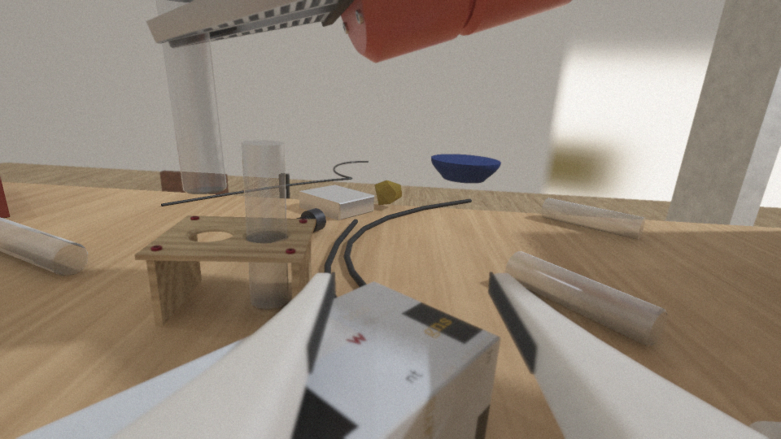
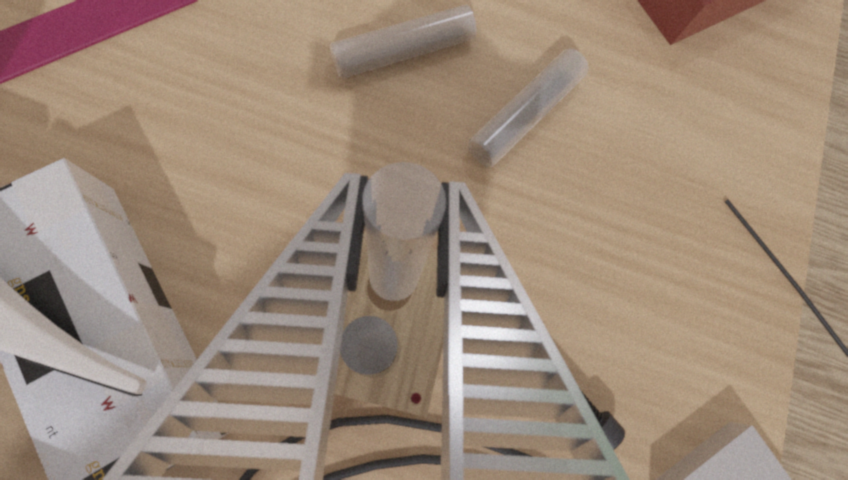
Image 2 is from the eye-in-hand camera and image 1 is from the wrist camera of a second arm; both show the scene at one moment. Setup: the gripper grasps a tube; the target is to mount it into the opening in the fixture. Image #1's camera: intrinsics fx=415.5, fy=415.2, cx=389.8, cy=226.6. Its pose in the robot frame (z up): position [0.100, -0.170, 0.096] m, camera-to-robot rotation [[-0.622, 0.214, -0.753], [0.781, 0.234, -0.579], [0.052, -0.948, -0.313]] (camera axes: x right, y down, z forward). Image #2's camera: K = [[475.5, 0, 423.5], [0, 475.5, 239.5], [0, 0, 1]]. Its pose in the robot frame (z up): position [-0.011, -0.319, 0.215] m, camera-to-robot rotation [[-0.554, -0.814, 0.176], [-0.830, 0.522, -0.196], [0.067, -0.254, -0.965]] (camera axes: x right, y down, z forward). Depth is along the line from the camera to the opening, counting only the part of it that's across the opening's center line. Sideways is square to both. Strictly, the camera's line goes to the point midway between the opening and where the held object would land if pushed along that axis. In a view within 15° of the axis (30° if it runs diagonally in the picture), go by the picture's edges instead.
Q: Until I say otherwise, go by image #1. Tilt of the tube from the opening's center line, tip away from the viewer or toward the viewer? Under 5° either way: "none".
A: none

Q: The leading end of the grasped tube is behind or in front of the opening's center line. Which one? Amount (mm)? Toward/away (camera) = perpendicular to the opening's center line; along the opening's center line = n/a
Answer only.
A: behind, 1.6 mm

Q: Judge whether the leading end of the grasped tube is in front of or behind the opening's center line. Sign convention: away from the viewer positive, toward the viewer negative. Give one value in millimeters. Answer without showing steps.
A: 1.6

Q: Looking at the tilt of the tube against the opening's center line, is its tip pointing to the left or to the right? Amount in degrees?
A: right, 2.1°

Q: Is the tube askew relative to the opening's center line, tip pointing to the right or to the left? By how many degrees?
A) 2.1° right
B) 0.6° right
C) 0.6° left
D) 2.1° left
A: A

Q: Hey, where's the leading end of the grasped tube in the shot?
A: (205, 190)

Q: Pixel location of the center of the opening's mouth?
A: (210, 233)

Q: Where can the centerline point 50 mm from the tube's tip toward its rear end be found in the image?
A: (189, 63)

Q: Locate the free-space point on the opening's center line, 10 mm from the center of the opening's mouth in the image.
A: (208, 211)

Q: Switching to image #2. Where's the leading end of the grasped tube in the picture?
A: (394, 277)

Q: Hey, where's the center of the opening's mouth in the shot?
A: (389, 287)

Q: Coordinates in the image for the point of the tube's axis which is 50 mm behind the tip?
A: (400, 233)

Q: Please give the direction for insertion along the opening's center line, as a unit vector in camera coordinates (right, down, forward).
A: [-0.07, 0.25, 0.96]

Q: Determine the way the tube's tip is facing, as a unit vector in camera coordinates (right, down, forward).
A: [-0.09, 0.29, 0.95]

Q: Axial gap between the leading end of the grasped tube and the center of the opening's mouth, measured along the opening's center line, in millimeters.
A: 18.9 mm

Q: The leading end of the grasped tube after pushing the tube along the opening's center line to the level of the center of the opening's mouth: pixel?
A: (393, 285)

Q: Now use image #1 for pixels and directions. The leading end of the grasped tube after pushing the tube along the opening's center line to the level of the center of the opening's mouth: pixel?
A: (209, 232)

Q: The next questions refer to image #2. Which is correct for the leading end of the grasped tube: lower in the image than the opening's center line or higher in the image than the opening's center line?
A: higher

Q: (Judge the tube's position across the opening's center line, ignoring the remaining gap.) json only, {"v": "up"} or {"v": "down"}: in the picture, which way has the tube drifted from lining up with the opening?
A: {"v": "up"}
